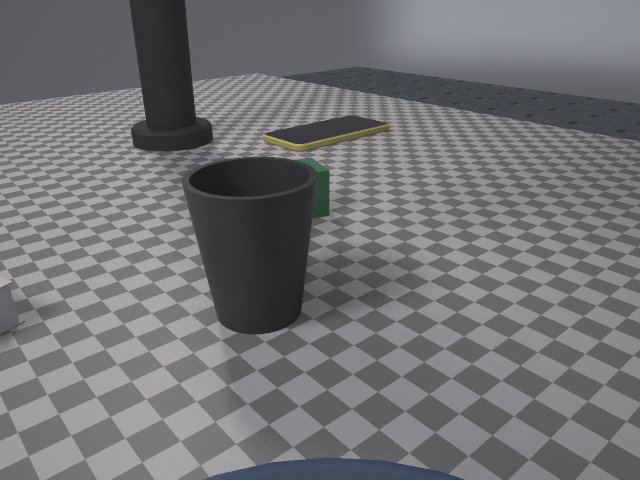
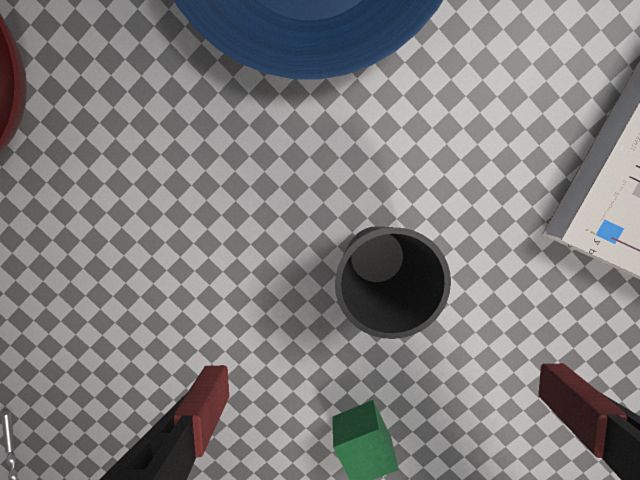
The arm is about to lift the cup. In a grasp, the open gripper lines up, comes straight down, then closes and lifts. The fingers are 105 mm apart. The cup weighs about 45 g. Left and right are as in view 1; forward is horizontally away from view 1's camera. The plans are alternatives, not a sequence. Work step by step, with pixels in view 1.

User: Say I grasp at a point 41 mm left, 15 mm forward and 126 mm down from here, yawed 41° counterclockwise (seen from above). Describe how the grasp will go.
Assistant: Open fingertips: (124, 256) and (294, 206)
Their height above the table: 39 mm
Way in: clear.
The fingers overlap it by 38 mm from their tips.
They meet a corner or a slope.
That's too steep for friction to hold.
Answer: It slips out as the fingers close.

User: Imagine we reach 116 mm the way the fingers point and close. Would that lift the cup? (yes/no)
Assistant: Open fingertips: (189, 220) and (392, 221)
Their height above the table: 49 mm
Way in: clear.
The fingers overlap it by 27 mm from their tips.
Width at the pads: 63 mm
Once gripped, the pads press on it head-on.
Weight: about 45 g
Center of mass: (255, 249), 8 mm horizontally from the middle of where it's gripped
The pads can hold that.
Answer: yes

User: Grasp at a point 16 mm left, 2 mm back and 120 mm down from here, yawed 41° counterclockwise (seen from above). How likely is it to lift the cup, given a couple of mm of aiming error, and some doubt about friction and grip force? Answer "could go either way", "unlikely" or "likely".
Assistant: Open fingertips: (162, 260) and (335, 206)
Their height above the table: 45 mm
Way in: clear.
The fingers overlap it by 31 mm from their tips.
Width at the pads: 62 mm
Once gripped, the pads press on it about 5° from head-on.
Weight: about 45 g
Center of mass: (255, 249), 3 mm horizontally from the middle of where it's gripped
The pads can hold that.
Answer: likely

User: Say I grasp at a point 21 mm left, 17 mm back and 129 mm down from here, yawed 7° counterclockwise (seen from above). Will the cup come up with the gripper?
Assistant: Open fingertips: (141, 263) and (352, 254)
Their height above the table: 36 mm
Way in: clear.
The fingers overlap it by 40 mm from their tips.
Width at the pads: 59 mm
Once gripped, the pads press on it about 10° from head-on.
Weight: about 45 g
Center of mass: (255, 249), 10 mm horizontally from the middle of where it's gripped
The pads can hold that.
Answer: Yes

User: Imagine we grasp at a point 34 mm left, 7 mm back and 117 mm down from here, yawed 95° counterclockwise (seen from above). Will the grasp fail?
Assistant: Open fingertips: (232, 193) and (208, 279)
Their height above the table: 49 mm
Way in: clear.
The fingers overlap it by 28 mm from their tips.
Width at the pads: 60 mm
Once gripped, the pads press on it about 20° from head-on.
Weight: about 45 g
Center of mass: (255, 249), 16 mm horizontally from the middle of where it's gripped
The pads can hold that.
Answer: No

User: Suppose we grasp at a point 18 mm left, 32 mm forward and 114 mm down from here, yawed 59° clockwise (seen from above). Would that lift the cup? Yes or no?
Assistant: Open fingertips: (229, 171) and (302, 228)
Their height above the table: 52 mm
Way in: a finger hits the cup at (315, 180).
Answer: No
